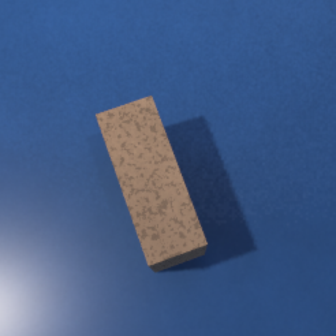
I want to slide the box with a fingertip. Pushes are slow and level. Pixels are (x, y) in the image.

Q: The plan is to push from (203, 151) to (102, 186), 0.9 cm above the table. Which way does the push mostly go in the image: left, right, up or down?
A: left

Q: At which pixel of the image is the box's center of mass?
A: (153, 189)

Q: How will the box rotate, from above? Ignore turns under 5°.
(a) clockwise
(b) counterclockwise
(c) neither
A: b
